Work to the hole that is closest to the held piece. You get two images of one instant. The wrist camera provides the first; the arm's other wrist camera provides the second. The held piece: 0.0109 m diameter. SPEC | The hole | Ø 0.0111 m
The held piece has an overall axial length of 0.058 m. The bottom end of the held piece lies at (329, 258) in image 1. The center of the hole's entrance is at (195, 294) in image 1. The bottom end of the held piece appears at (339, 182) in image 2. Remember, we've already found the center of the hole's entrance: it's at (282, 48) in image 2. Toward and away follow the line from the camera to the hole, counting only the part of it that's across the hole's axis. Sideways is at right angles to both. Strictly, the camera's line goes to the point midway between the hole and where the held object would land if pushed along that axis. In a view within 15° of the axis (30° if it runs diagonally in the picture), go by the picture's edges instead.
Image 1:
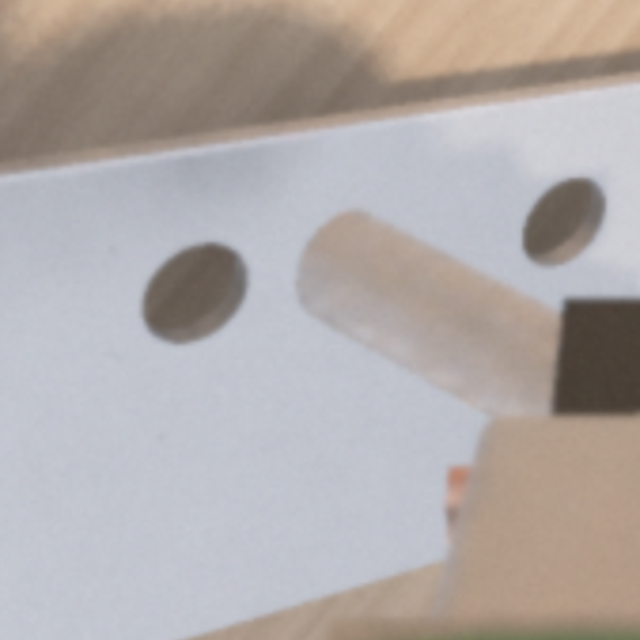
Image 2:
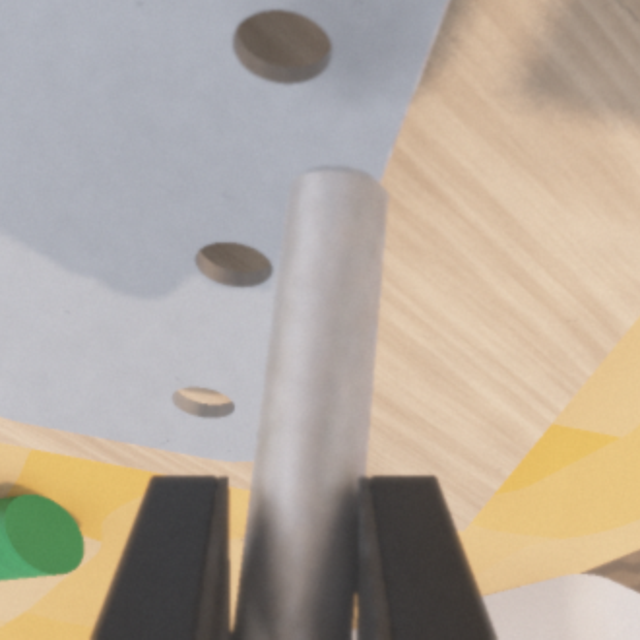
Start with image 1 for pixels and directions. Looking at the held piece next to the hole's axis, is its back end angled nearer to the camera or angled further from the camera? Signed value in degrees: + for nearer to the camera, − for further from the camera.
-7

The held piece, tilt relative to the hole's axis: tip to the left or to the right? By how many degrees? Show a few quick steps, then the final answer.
Tip at (329, 258)
20 mm back along its center line: (492, 346)
If it were straight, that would be at (447, 371)
The difference has a component of 51.0 px to the right
At about 11.64 px/mm, that's 51.0 / 11.64 = 4.4 mm
Its back end leans asin(4.4 / 20) = 13° that way, so its tip points to the left
=> 13° left

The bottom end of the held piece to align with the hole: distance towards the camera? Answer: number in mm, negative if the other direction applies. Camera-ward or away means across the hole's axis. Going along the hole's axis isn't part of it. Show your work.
Image 1: tip at (329, 258), hole at (195, 294)
Image 2: tip at (339, 182), hole at (282, 48)
Let g be the gap along the axis, d the offset away from image 1's camera, and s the offset to the right in image 1
s ≈ 11.1 mm
In image 1 it looks 5.7 mm out along the axis: 0.67 g + 0.74 d - 0.03 s = 5.7
In image 2 it looks 8.8 mm across the axis (right is positive): -0.76 d + 0.65 s = 8.8
Solving: g = 11.3 mm, d = -2.1 mm
=> -2.1
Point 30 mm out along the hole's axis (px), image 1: (357, 466)
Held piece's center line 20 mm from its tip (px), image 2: (320, 362)
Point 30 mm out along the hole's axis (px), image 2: (238, 273)
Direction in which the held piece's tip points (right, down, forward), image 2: [0.11, -0.90, 0.43]
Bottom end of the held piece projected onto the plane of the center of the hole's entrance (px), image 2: (349, 106)
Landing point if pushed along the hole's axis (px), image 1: (269, 200)
